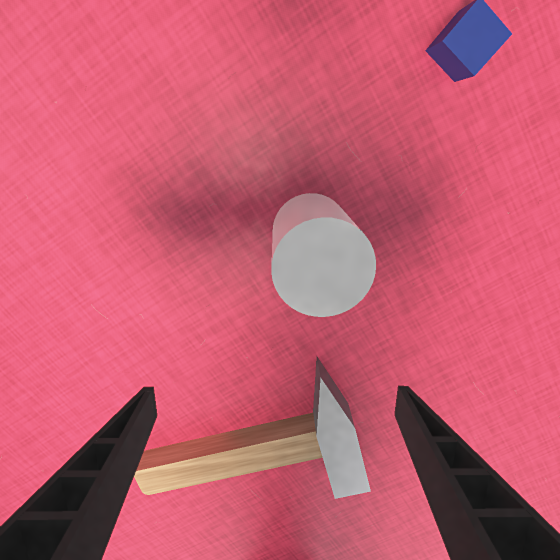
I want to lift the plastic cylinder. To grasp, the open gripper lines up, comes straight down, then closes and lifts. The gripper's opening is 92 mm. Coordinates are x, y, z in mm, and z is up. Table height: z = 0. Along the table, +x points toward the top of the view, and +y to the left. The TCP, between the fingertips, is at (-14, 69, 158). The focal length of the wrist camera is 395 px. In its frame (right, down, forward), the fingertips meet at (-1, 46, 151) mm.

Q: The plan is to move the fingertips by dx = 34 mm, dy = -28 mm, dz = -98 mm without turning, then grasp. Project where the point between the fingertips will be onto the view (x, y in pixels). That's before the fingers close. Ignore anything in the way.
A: (323, 246)

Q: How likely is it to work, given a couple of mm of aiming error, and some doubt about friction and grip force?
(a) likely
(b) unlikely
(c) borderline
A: a

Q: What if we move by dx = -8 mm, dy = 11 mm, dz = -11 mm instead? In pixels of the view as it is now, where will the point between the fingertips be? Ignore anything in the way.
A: (250, 401)

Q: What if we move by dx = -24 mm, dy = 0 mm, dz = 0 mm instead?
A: (276, 451)
